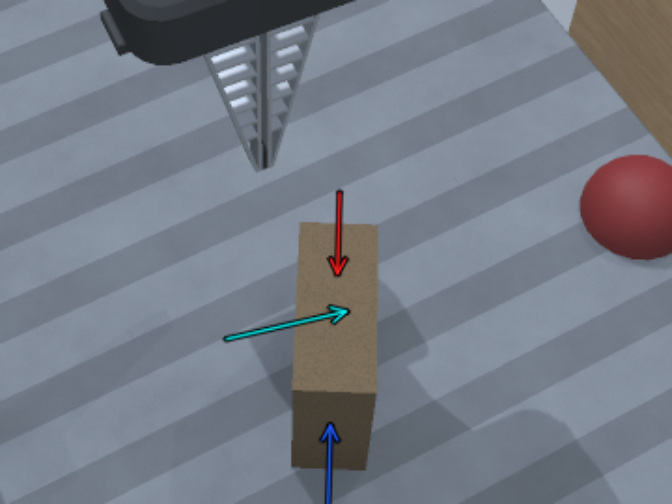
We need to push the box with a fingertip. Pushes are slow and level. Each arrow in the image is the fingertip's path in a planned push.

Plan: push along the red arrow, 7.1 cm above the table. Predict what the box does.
It slides along with almost no turn.
